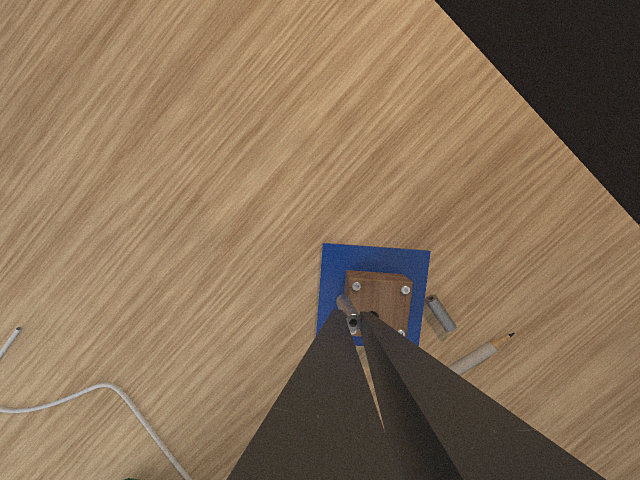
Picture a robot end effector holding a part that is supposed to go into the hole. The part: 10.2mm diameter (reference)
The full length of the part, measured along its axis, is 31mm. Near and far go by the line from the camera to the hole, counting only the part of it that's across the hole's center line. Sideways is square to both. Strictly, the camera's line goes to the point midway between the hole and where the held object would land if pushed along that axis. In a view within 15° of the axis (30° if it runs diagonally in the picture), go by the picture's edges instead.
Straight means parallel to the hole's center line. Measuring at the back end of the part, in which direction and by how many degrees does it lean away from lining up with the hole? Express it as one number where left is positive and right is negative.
-4°
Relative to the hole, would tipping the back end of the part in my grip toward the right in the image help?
No
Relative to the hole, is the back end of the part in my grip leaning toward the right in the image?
Yes
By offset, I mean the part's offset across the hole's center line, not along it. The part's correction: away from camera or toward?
Away from the camera.
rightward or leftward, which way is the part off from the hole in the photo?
leftward
